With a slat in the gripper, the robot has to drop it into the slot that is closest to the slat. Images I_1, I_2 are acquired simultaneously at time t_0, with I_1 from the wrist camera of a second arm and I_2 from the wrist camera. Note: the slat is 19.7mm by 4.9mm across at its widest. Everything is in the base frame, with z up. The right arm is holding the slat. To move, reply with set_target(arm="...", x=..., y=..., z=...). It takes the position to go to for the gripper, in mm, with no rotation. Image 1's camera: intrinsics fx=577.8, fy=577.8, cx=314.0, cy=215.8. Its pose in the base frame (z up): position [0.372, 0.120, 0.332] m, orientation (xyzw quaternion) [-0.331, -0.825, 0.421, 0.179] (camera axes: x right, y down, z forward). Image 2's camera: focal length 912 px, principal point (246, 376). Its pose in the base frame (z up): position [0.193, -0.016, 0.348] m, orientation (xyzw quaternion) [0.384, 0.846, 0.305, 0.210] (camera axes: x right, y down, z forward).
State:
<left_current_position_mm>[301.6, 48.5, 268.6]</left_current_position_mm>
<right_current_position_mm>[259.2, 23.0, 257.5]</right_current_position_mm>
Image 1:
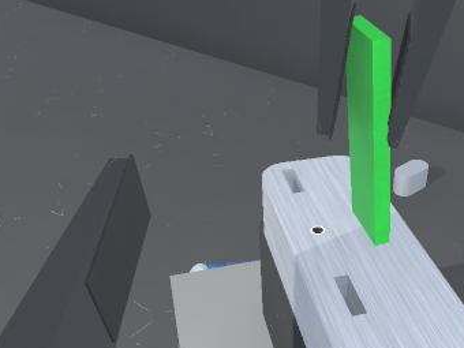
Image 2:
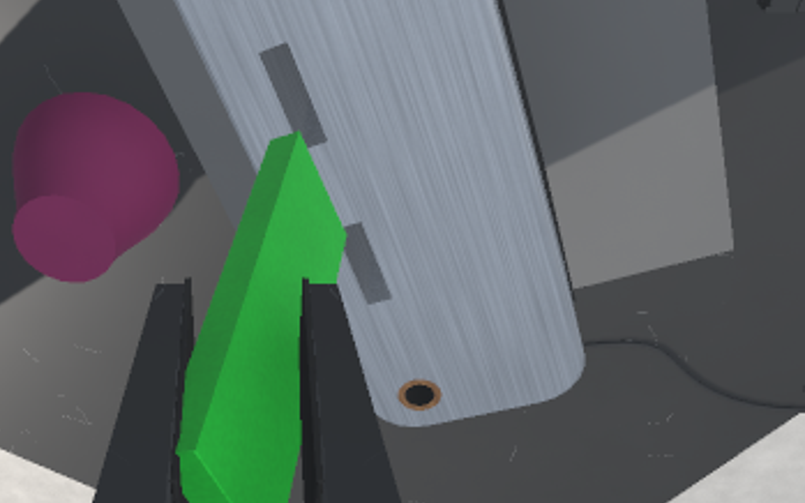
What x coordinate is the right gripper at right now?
259.2

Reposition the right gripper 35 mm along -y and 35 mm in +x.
set_target(arm="right", x=294.2, y=-12.0, z=257.5)
